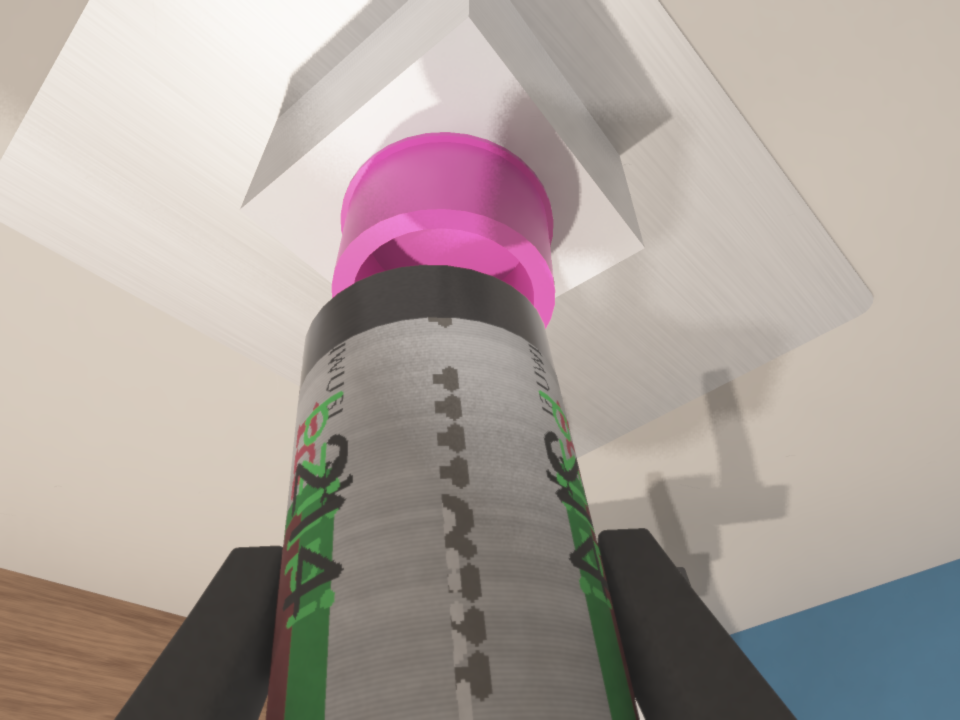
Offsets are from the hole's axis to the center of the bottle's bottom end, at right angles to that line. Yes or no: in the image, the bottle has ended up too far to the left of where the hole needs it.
Yes
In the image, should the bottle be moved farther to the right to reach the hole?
Yes
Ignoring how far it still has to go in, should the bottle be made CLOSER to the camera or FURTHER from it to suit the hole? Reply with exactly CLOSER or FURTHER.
FURTHER
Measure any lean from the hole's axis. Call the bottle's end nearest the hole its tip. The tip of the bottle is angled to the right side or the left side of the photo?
It is angled to the left side.
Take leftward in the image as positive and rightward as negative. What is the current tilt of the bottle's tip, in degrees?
6°
